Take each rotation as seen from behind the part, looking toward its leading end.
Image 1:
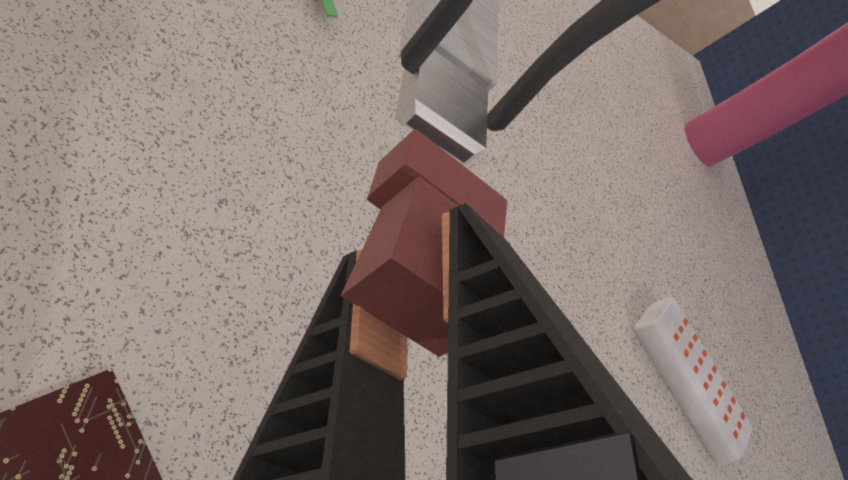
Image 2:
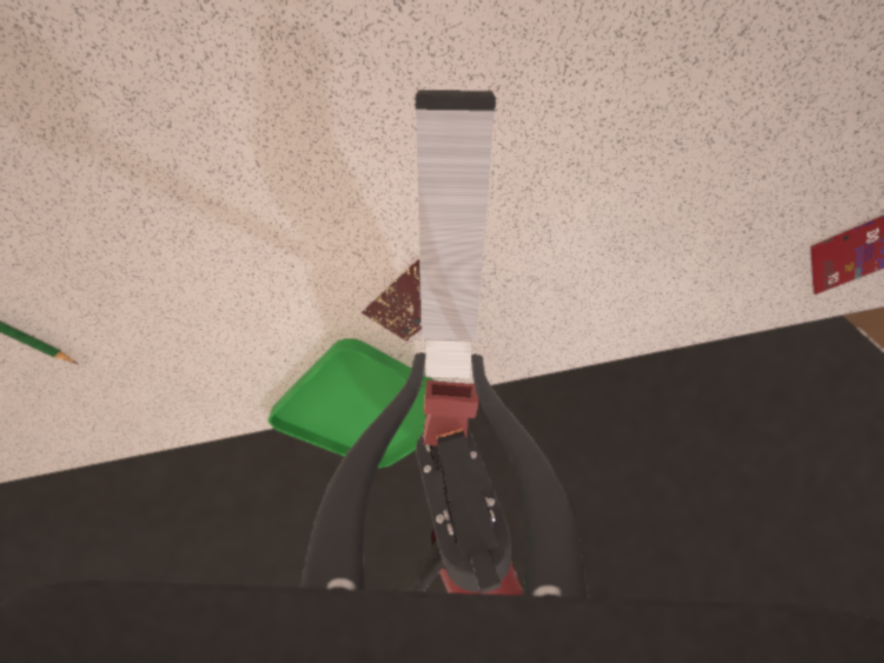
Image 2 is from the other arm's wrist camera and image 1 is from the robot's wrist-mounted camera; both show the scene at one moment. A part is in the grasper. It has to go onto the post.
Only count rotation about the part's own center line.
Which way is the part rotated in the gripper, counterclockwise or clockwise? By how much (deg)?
counterclockwise, 15 deg
